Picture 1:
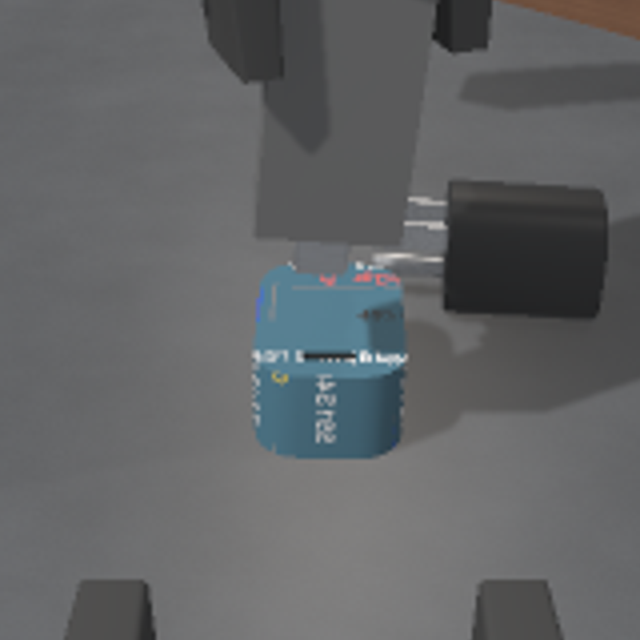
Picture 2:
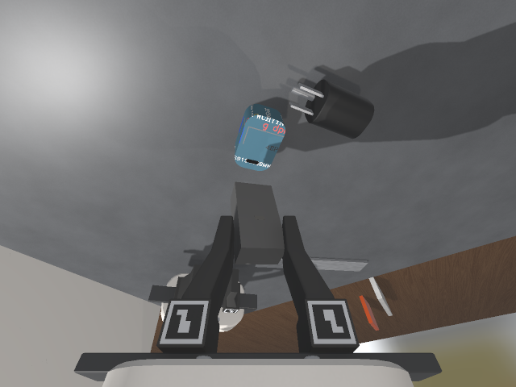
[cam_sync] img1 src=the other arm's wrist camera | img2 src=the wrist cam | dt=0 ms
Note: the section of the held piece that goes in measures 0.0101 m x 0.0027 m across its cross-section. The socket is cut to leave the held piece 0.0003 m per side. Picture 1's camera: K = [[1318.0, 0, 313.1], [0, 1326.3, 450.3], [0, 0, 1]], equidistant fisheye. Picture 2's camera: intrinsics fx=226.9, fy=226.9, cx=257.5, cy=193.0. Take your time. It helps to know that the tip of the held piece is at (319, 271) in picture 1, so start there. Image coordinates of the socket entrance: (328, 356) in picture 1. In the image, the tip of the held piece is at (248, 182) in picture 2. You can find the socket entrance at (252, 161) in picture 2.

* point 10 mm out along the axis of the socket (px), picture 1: (329, 312)
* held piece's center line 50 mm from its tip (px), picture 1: (349, 14)
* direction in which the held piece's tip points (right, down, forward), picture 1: [-0.10, 0.80, 0.59]
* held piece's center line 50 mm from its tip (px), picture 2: (257, 238)
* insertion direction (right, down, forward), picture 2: [-0.06, -0.69, 0.72]
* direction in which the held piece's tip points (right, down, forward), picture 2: [-0.14, -0.70, 0.70]
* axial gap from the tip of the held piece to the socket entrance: 21.4 mm
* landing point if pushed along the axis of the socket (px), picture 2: (248, 165)
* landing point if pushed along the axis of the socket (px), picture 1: (317, 368)
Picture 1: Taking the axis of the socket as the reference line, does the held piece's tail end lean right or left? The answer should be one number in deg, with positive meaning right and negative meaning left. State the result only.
5
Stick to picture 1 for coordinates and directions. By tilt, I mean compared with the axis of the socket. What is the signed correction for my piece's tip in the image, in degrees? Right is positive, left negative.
5°
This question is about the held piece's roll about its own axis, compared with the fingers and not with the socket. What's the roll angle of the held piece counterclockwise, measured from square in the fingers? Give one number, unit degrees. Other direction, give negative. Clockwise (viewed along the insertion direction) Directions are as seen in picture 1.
-15
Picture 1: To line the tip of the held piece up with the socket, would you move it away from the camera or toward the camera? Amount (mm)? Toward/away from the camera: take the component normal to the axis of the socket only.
away, 4.8 mm
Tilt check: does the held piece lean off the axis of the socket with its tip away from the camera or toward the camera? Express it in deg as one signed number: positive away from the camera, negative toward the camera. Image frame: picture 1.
0
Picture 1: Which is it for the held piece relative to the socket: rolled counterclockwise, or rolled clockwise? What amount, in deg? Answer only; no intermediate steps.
counterclockwise, 4 deg
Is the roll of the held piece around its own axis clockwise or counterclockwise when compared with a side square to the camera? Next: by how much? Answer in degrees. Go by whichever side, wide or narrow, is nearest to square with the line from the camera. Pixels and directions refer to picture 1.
Hard to tell from this view: probably between 20 deg clockwise and 15 deg counterclockwise. I'd look again from closer, or from another side.
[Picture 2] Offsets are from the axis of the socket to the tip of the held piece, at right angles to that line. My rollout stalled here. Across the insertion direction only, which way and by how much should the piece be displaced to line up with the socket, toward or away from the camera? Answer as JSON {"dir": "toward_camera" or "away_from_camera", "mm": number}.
{"dir": "toward_camera", "mm": 3.8}
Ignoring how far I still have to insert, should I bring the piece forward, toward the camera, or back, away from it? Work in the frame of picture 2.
I should bring it forward.
